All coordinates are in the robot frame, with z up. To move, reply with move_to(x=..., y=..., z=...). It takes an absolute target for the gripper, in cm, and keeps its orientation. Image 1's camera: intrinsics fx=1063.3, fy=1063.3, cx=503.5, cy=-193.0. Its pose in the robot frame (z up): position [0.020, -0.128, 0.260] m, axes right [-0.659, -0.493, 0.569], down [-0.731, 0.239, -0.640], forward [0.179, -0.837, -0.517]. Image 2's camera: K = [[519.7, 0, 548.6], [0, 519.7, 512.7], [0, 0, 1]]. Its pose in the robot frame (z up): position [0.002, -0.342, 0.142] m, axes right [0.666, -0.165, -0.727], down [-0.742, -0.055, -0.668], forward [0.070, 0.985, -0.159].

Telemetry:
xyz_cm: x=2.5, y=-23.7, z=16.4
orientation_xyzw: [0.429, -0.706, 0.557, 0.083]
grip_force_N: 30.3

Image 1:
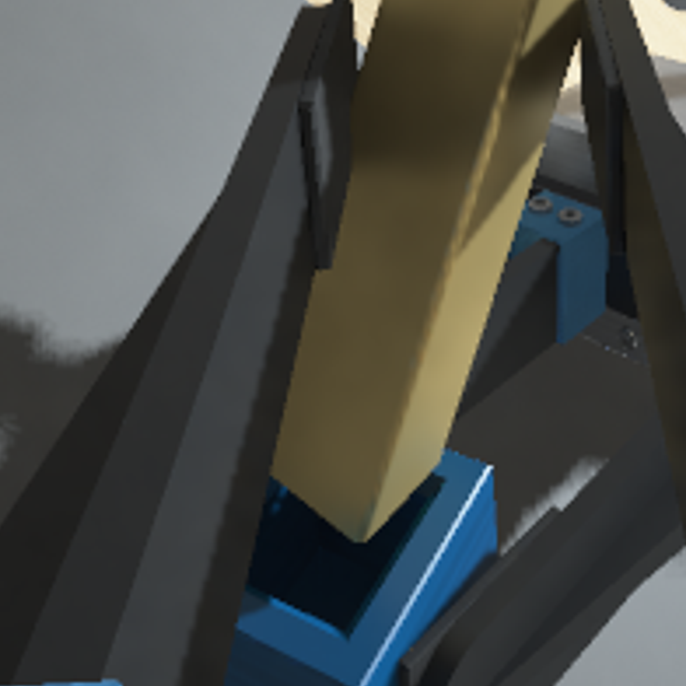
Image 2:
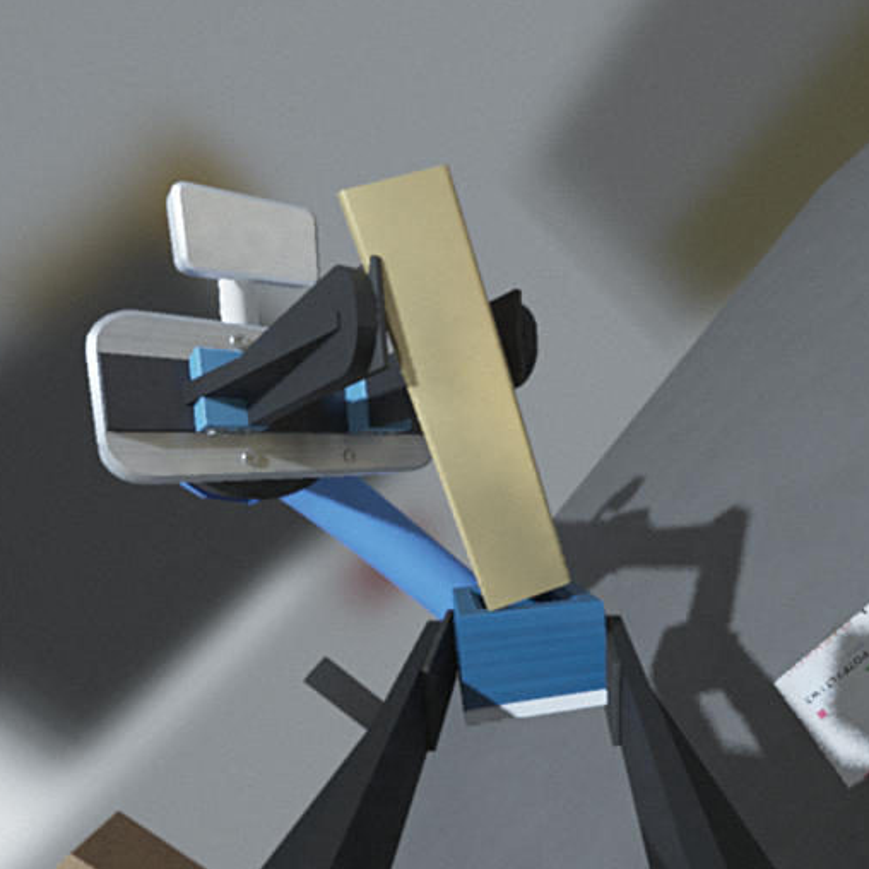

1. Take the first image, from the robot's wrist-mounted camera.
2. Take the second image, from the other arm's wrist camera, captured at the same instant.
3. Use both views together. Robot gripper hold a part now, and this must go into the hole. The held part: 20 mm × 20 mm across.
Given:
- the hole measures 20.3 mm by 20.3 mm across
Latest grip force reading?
30.3 N
